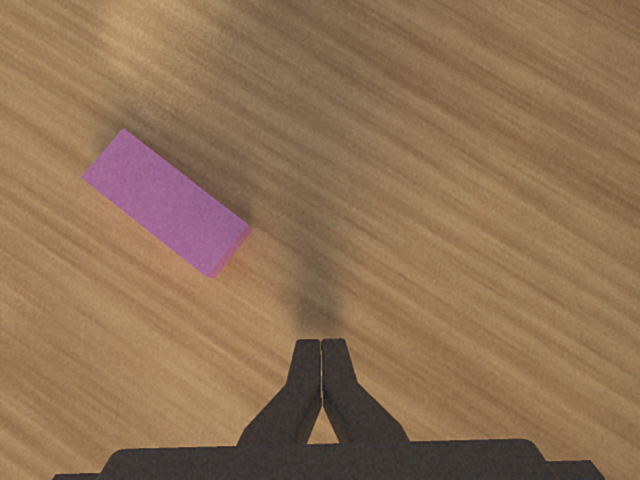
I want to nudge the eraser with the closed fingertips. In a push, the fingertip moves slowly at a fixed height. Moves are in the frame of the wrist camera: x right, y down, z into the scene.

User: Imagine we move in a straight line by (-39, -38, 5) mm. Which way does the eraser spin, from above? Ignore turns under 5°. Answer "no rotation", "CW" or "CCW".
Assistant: no rotation

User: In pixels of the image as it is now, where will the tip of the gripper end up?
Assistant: (211, 240)

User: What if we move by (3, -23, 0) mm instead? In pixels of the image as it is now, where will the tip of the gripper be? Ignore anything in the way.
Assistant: (328, 285)

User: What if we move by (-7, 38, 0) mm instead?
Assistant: (300, 463)
